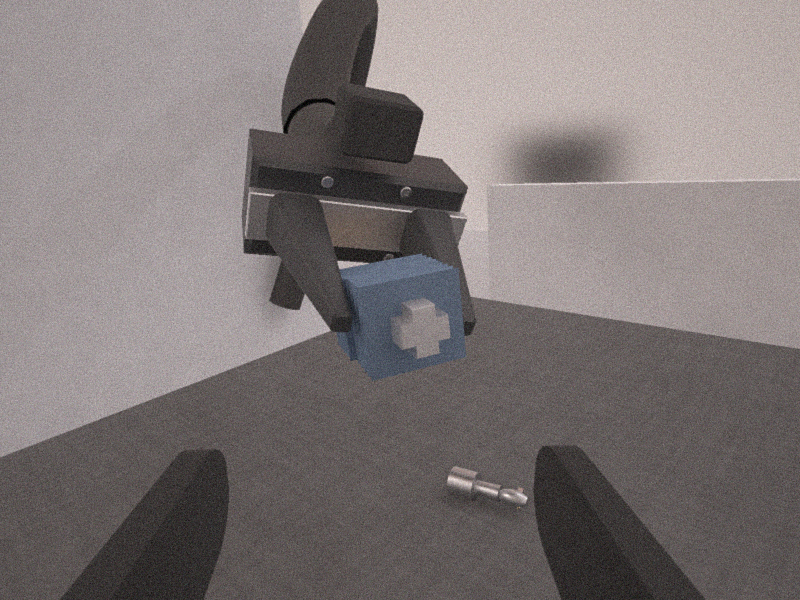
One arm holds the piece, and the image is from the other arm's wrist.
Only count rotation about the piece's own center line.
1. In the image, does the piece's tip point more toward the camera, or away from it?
Toward

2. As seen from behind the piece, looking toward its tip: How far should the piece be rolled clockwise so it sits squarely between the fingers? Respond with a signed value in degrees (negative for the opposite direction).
-15

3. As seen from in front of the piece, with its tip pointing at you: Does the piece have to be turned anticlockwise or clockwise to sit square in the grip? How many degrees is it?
15° clockwise

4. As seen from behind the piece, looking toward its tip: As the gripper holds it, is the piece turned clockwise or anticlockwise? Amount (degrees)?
15° clockwise

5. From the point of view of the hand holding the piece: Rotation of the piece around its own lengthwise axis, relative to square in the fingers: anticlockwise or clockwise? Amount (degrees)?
15° clockwise
